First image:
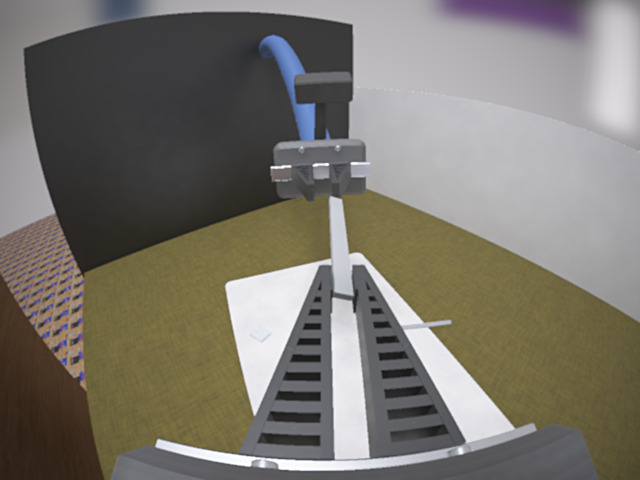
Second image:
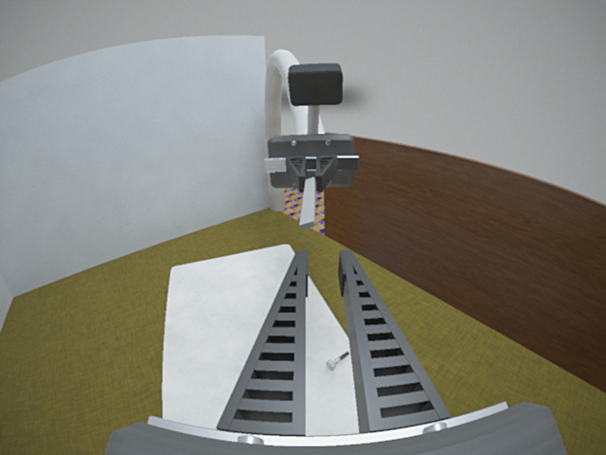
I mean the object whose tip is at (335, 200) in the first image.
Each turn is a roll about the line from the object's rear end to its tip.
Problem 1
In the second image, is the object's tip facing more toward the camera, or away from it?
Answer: Toward
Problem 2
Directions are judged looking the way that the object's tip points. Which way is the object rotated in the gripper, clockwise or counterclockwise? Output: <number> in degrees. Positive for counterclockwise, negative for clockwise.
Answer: -17
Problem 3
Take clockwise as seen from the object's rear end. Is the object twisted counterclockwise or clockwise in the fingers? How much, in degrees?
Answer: Clockwise, 17°
